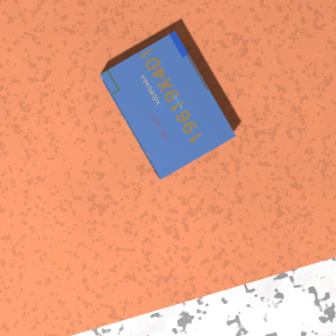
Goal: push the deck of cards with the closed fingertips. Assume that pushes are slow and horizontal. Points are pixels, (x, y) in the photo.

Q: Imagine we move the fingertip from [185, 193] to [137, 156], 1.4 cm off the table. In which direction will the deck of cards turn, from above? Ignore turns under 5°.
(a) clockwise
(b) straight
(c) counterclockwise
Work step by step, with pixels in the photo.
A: In the photo, it goes mostly left.
The center of mass is at [166, 105].
The push's line passes below the center of mass.
Pushing left, below the center of mass, turns it clockwise.
Answer: a
